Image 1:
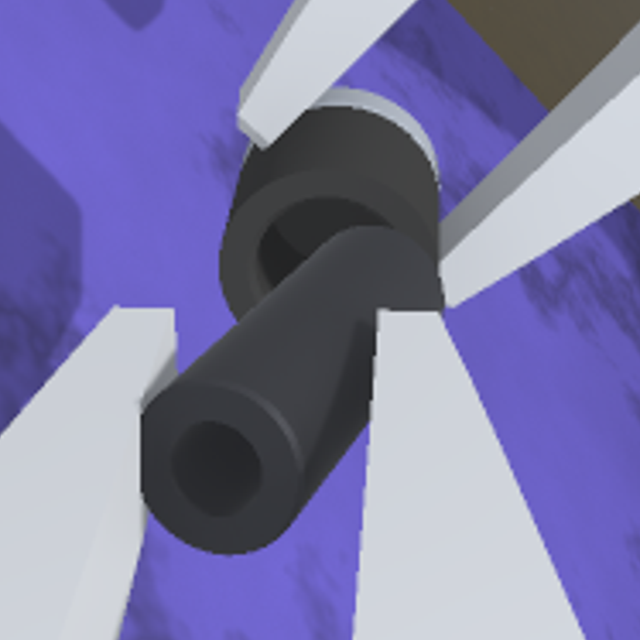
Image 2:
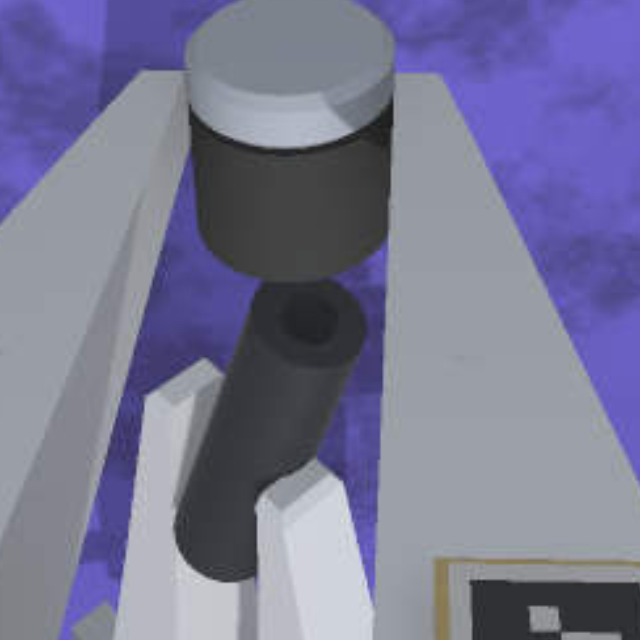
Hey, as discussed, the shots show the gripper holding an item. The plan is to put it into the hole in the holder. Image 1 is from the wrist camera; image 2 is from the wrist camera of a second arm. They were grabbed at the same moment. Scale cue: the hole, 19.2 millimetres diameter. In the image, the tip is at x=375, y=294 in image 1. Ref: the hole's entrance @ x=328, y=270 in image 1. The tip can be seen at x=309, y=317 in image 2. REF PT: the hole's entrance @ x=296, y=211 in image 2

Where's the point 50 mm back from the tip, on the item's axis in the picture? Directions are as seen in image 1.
x=224, y=459
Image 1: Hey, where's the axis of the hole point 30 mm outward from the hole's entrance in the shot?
x=312, y=394
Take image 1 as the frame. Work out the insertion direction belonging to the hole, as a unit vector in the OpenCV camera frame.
[0.03, -0.32, 0.95]
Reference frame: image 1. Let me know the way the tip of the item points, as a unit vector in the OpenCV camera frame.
[0.28, -0.15, 0.95]
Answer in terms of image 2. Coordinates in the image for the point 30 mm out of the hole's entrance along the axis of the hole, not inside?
x=302, y=362
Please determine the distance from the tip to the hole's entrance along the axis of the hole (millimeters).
13 mm
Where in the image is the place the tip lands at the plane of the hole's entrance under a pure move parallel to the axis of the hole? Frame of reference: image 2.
x=306, y=246
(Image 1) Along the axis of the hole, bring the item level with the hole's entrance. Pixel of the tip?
x=378, y=244
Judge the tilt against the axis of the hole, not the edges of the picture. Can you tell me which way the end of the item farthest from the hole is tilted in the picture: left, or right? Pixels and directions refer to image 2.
Left
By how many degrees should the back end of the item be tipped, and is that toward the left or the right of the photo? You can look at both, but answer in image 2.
16°, toward the right.
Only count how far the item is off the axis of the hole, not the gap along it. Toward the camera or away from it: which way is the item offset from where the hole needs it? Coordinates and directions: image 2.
Toward
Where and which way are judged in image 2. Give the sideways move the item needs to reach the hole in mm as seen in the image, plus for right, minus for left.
-1 mm
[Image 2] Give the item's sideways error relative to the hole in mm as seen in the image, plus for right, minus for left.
+1 mm
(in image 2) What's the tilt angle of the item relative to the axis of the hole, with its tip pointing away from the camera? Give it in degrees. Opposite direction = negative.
-5
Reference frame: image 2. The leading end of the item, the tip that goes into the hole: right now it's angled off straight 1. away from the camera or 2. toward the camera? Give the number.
2
